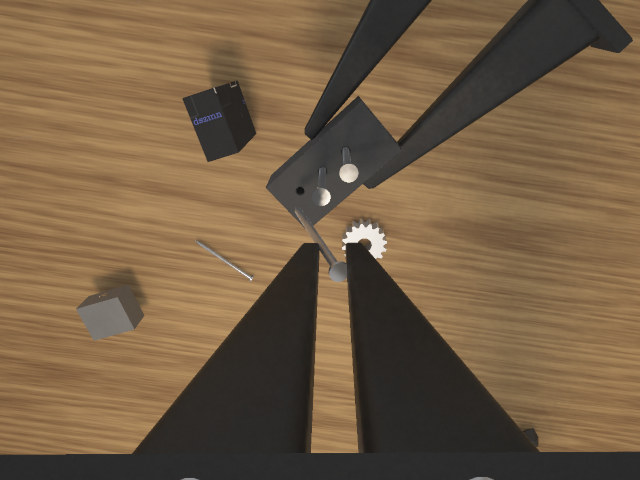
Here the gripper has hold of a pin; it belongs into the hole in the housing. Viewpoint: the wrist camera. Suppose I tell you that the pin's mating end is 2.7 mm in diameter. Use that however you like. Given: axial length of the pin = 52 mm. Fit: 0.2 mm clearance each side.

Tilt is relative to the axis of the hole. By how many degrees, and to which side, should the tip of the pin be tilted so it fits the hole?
17° to the right

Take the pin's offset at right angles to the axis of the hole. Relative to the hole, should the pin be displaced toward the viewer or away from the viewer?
Toward the viewer

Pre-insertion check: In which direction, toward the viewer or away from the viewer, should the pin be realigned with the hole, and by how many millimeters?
Toward the viewer, 3 mm

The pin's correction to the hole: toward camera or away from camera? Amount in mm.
Toward camera, 3 mm.
